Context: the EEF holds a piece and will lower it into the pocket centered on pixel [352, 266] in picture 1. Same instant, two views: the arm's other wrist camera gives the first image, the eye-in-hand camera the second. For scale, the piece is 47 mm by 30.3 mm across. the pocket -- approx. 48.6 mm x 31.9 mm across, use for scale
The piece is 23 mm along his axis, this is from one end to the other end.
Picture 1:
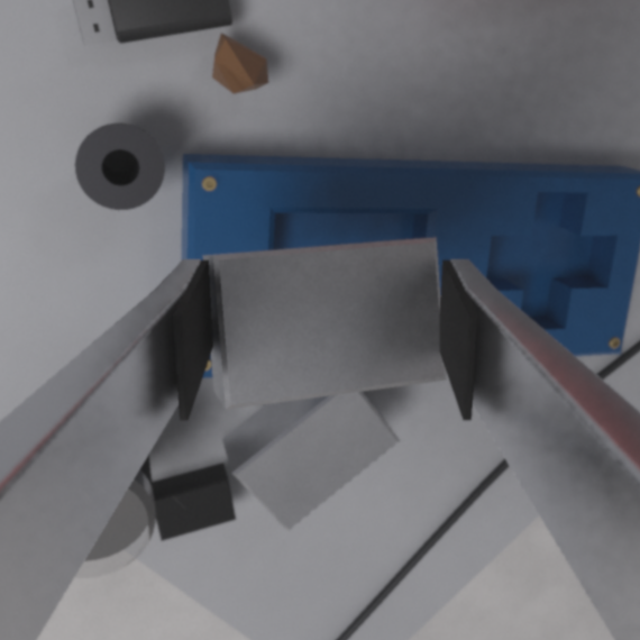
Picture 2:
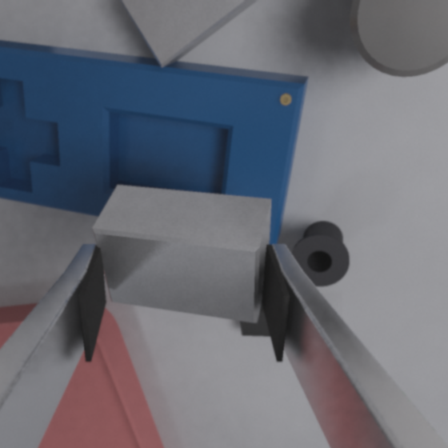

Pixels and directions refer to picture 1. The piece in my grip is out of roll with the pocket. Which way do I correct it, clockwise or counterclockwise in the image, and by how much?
Clockwise, by 4°.

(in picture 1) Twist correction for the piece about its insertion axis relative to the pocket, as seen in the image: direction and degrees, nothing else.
clockwise 4°

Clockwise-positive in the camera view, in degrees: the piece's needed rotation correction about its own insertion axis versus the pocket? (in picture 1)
4°

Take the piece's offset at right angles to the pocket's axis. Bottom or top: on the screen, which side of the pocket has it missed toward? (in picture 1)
top

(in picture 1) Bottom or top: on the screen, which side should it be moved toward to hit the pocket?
bottom

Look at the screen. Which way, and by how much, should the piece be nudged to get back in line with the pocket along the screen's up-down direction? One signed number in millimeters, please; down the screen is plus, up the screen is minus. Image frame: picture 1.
+5 mm

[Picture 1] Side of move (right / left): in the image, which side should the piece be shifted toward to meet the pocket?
Right

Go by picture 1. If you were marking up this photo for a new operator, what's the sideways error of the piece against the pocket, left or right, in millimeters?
Left, 26 mm

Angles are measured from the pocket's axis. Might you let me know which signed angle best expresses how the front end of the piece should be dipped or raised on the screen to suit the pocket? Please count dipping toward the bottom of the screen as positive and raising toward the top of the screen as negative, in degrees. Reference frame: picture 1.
-16°

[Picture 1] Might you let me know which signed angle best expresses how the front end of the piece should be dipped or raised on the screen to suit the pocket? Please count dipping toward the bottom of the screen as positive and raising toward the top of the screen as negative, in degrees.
-16°
